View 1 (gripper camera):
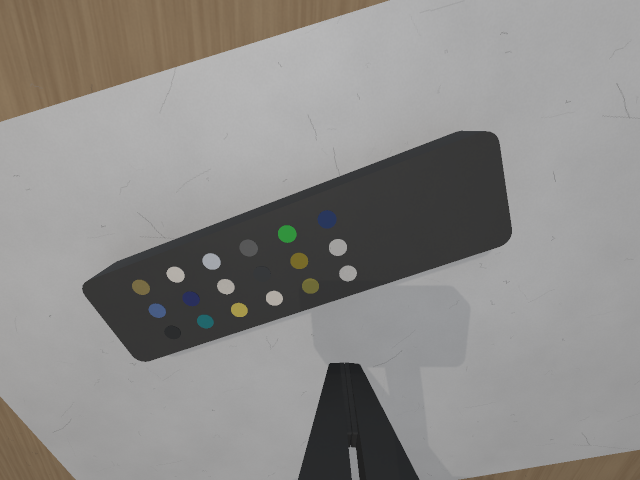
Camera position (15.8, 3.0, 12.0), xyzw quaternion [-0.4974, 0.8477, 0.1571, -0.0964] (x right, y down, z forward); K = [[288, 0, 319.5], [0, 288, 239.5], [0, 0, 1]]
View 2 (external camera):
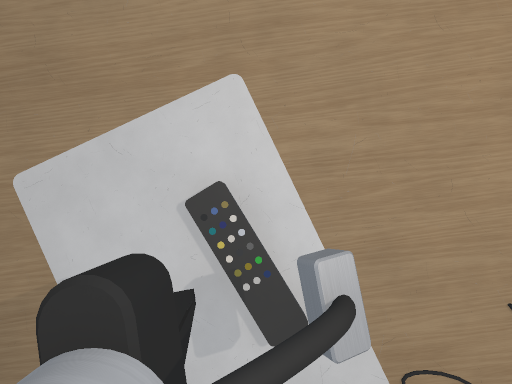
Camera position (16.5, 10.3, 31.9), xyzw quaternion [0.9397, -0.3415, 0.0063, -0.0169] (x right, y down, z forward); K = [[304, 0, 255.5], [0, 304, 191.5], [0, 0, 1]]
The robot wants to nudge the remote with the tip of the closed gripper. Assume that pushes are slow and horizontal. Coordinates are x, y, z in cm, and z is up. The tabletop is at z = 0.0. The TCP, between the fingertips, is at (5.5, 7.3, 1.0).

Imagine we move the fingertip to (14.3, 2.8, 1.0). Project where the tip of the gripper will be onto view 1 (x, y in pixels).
(341, 162)

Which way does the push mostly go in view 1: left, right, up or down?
up

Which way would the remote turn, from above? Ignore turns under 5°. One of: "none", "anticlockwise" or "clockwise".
anticlockwise

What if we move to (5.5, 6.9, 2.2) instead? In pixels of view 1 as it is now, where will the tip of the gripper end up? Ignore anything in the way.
(353, 385)

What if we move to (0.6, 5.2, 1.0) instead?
(419, 415)

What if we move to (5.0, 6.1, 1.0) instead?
(369, 365)

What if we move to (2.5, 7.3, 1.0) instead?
(369, 406)
